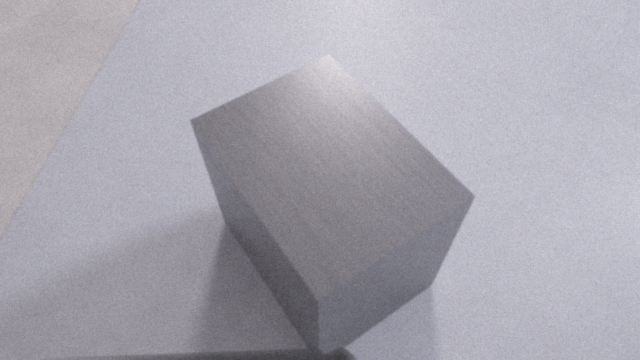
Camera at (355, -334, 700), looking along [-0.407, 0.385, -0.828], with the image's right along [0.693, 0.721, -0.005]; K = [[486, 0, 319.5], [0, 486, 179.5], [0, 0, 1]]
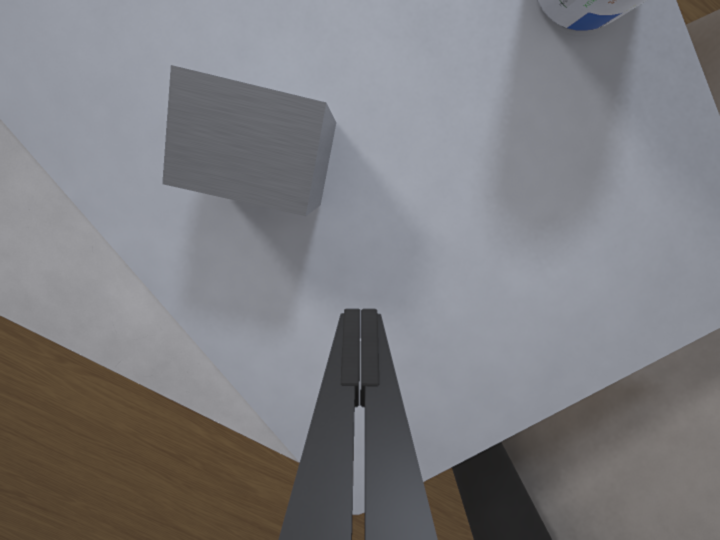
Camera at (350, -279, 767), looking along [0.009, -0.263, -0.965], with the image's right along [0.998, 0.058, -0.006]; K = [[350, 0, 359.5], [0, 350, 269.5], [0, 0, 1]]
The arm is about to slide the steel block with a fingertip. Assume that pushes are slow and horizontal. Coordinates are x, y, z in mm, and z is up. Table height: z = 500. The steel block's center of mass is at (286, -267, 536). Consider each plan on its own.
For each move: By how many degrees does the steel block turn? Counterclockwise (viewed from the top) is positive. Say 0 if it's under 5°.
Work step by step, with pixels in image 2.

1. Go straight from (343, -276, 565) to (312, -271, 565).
Center of mass: (260, 149)
Path: (349, 169) to (294, 156)
The line of the push goes through the center of mass.
That leaves almost no lever to turn it.
Answer: 0

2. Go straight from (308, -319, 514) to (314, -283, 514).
Center of mass: (260, 149)
Path: (301, 228) to (310, 177)
Looking along the push, its line passes 31 mm right of the center of mass.
Pushing on the right turns it counterclockwise.
Answer: 24

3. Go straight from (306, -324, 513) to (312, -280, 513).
Center of mass: (260, 149)
Path: (299, 235) to (308, 173)
Looking along the push, its line passes 28 mm right of the center of mass.
Pushing on the right turns it counterclockwise.
Answer: 26

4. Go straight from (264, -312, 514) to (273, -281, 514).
Center of mass: (260, 149)
Path: (240, 214) to (252, 171)
Looking along the push, its line passes 8 mm left of the center of mass.
Pushing on the left turns it clockwise.
Answer: -7

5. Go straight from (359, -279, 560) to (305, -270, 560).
Center of mass: (260, 149)
Path: (378, 176) to (282, 154)
The line of the push goes through the center of mass.
That leaves almost no lever to turn it.
Answer: 0
